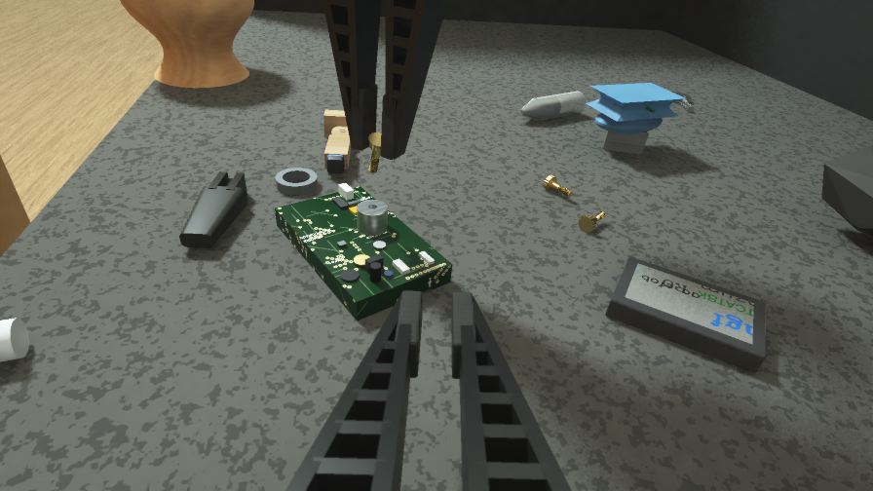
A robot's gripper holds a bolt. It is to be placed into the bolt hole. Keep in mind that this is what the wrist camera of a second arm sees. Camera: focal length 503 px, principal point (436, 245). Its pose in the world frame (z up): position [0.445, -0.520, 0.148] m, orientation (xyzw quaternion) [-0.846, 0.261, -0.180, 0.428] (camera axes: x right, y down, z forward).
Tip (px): (372, 170)
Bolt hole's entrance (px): (372, 206)
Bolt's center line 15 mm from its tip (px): (377, 145)
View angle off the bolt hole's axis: 59°
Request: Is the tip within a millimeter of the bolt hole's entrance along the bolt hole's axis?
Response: No
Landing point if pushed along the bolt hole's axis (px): (372, 206)
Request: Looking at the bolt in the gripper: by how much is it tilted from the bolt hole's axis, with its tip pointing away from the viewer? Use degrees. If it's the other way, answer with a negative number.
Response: 16
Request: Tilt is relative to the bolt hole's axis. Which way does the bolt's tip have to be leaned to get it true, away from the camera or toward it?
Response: Toward
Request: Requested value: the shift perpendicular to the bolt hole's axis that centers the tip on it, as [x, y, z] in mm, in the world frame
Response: [0.0, 0.0, 0.0]
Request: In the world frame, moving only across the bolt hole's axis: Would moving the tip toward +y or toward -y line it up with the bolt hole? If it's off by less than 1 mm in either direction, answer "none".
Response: none
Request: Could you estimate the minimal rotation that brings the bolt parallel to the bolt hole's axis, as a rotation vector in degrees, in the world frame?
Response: [-17, 1, 0]
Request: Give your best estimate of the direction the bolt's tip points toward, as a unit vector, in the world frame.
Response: [0.02, 0.30, -0.95]
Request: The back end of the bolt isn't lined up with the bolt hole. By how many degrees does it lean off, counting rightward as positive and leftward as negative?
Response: +8°
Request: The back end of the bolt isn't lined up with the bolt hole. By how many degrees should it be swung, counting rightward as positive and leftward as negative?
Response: -8°
